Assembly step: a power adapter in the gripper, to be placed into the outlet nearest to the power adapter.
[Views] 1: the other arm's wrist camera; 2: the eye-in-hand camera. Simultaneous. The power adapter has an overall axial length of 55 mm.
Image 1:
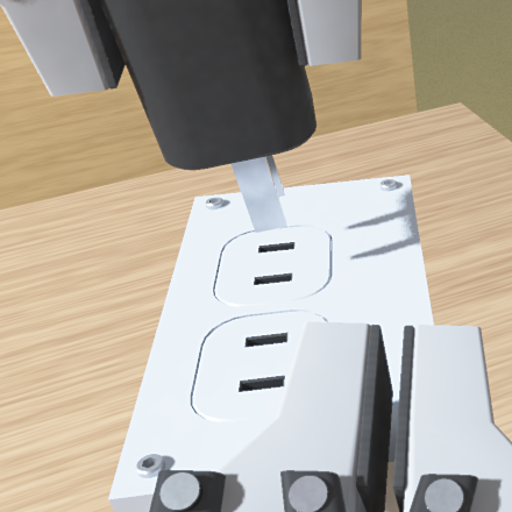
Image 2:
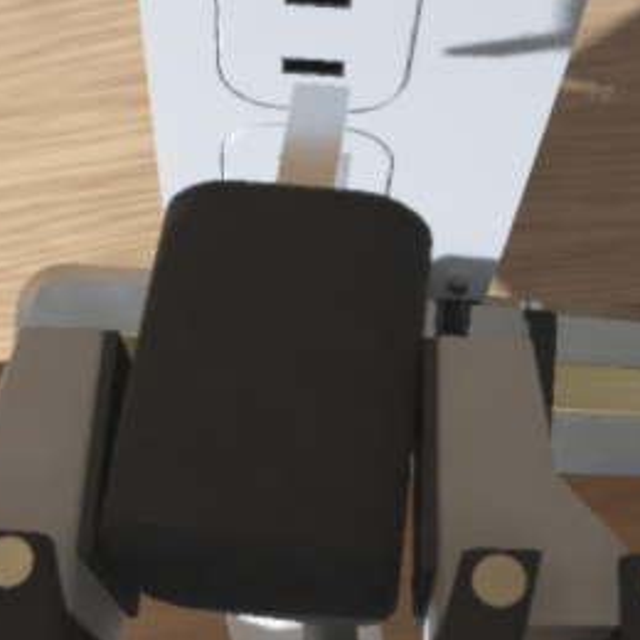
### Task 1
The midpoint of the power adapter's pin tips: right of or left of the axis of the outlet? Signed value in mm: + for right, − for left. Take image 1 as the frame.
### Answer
1.6

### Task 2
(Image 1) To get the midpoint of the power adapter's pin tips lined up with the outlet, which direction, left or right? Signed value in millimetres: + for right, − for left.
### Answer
-1.6

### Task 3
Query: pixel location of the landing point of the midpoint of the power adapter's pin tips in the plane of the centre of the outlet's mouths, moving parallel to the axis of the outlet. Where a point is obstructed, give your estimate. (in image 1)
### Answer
(283, 265)

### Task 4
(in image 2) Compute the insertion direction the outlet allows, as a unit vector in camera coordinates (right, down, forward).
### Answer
[0.02, -0.90, 0.44]

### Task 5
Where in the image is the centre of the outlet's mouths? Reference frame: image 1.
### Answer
(274, 262)

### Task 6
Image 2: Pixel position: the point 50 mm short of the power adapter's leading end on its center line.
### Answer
(261, 534)

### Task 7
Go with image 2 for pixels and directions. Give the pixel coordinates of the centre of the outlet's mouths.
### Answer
(315, 33)

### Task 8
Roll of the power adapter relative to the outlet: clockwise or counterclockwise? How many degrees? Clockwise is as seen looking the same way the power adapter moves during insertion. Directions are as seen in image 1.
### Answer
counterclockwise, 4 degrees

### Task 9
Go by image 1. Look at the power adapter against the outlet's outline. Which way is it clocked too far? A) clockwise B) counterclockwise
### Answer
B

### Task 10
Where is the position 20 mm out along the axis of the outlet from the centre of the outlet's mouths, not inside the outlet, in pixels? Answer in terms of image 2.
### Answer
(305, 163)

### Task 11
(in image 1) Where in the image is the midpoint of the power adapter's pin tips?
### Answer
(271, 213)

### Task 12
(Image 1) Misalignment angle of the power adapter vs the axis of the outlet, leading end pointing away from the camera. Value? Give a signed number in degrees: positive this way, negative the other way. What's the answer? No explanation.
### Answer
1

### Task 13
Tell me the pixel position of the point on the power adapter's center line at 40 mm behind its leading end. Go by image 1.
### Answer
(204, 12)

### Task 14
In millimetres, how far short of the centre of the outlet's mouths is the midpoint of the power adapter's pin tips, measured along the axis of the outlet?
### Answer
12.6 mm

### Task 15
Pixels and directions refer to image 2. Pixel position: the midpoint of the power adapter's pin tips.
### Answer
(324, 120)

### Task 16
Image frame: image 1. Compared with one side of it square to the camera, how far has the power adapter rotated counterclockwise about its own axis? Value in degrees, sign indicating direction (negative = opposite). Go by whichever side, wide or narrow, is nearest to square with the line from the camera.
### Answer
-8

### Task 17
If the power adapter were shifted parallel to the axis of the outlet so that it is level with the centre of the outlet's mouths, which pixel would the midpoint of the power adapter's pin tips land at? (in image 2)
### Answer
(330, 41)

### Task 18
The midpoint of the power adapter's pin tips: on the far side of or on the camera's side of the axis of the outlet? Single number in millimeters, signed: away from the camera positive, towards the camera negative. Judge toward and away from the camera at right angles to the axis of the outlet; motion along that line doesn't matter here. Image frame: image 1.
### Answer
-1.6

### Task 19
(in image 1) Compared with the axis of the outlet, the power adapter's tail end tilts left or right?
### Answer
left

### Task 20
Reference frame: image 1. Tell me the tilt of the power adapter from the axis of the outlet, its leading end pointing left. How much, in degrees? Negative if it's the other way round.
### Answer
-5

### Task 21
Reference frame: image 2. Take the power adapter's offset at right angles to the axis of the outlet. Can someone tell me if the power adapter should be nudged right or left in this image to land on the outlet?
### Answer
It should be nudged left.

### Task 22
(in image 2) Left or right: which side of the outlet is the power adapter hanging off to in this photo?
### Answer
right
